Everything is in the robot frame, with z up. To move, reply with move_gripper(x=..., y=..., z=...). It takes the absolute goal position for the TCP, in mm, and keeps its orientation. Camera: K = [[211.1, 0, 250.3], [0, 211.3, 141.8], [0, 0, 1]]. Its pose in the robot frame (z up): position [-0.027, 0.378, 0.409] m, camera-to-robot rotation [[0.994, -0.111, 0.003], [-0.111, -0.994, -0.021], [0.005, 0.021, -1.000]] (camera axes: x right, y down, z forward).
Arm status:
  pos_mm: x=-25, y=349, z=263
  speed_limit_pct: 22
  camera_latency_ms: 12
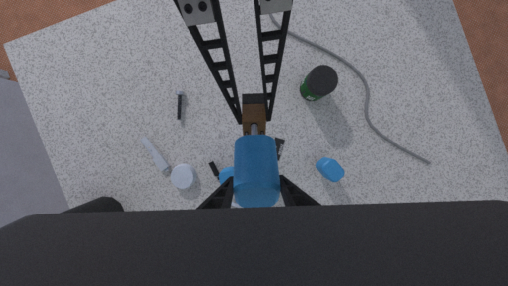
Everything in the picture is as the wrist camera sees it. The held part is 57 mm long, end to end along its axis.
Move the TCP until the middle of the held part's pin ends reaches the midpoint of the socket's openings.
move_gripper(x=-25, y=349, z=263)
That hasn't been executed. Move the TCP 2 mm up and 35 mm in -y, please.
move_gripper(x=-25, y=314, z=265)
